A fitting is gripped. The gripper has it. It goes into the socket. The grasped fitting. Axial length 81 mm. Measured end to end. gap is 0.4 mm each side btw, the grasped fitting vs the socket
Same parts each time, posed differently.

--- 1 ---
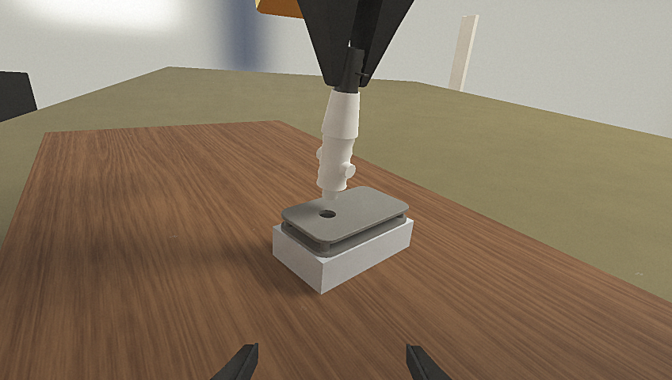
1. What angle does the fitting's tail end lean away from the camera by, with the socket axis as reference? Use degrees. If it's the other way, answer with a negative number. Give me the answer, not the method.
-4
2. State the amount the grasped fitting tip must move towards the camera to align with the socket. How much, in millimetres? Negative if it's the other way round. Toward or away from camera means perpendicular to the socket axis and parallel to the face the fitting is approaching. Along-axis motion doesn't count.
7
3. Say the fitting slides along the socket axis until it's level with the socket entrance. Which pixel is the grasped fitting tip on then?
(328, 208)

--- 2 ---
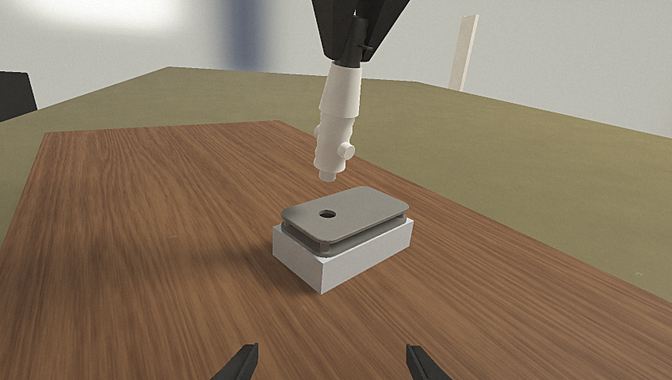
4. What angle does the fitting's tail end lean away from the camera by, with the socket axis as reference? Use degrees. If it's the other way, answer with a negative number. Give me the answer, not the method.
-9
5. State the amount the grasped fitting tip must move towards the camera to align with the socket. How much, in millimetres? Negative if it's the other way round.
2
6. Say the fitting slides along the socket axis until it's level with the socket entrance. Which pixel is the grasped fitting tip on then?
(324, 211)
